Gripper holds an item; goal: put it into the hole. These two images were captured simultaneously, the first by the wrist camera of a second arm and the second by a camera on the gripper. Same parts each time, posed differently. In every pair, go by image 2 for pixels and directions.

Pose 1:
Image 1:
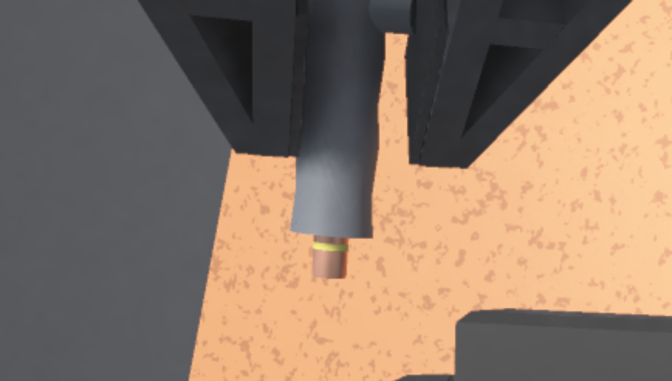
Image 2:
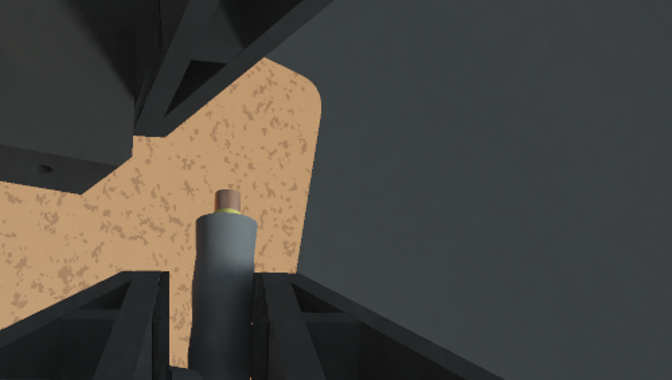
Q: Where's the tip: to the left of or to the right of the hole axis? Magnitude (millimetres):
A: Right, 26.3 mm
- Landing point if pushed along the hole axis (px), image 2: (228, 173)

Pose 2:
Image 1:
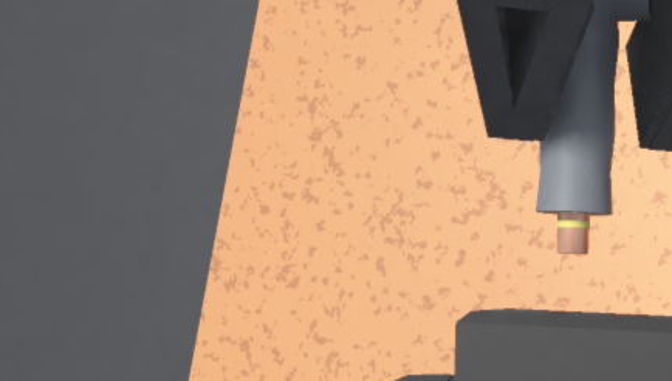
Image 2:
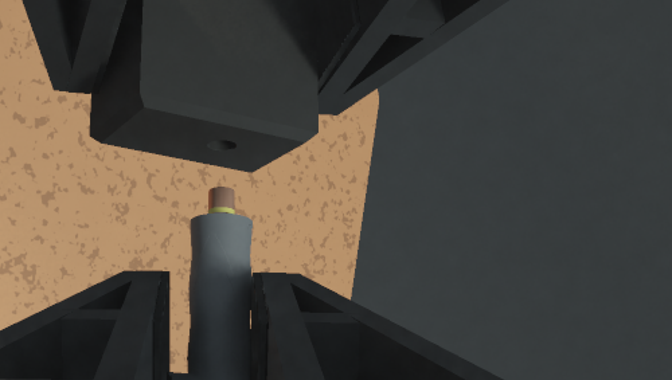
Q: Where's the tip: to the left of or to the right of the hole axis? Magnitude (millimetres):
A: 0.0 mm
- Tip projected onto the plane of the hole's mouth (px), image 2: (222, 145)

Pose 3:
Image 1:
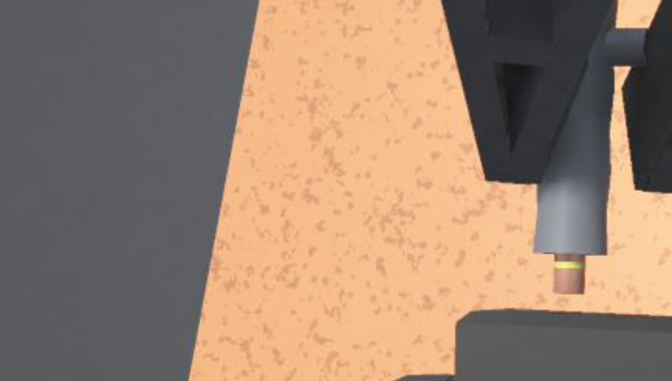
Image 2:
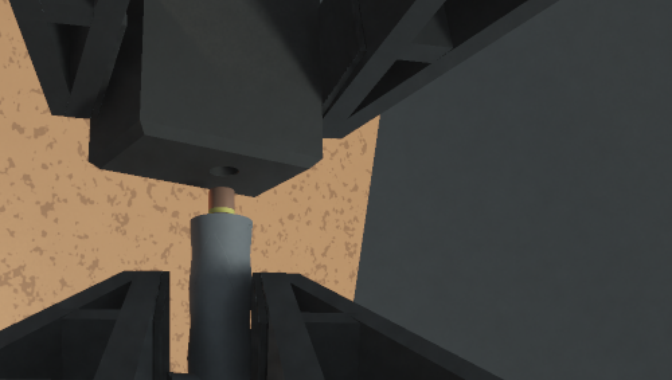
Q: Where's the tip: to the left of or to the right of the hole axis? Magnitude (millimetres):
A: Left, 0.3 mm
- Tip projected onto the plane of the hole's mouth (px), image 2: (221, 176)

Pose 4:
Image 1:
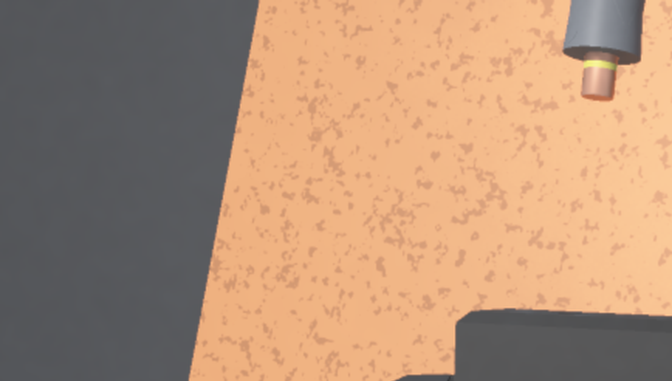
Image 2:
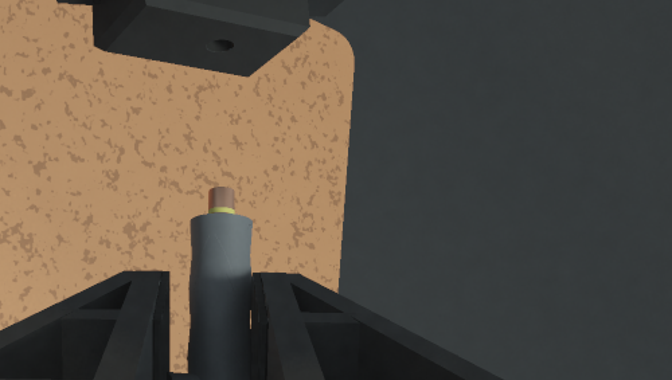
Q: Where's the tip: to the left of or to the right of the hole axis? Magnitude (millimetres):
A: Left, 1.1 mm
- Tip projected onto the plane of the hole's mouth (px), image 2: (211, 36)

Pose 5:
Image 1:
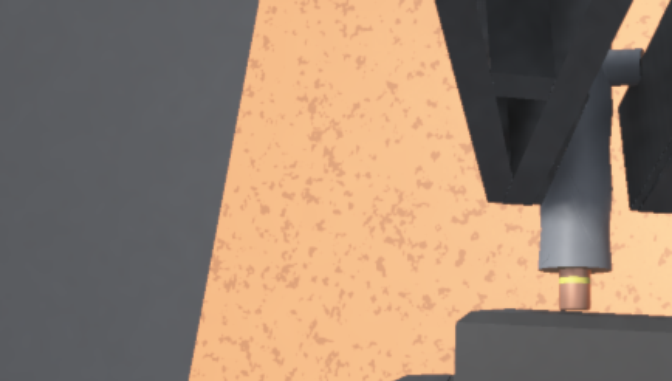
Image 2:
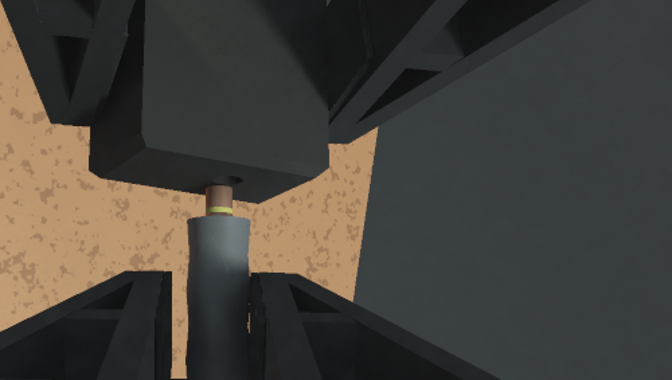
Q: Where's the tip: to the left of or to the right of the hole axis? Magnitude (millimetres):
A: Left, 1.2 mm
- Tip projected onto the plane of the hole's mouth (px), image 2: (219, 185)

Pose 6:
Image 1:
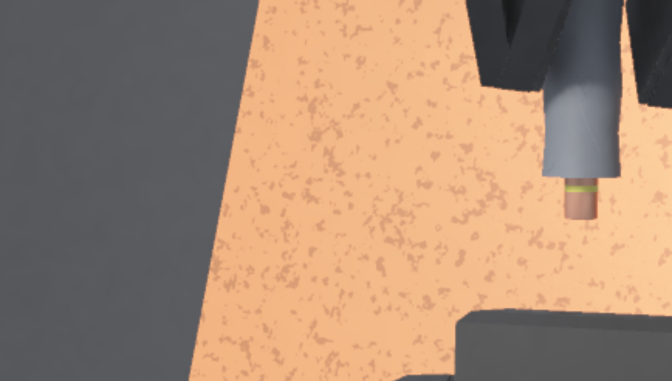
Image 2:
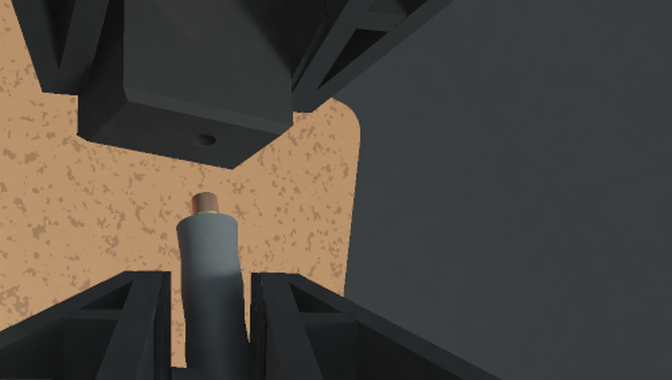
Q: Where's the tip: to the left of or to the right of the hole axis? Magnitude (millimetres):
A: Right, 0.1 mm
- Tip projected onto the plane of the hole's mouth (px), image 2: (203, 130)
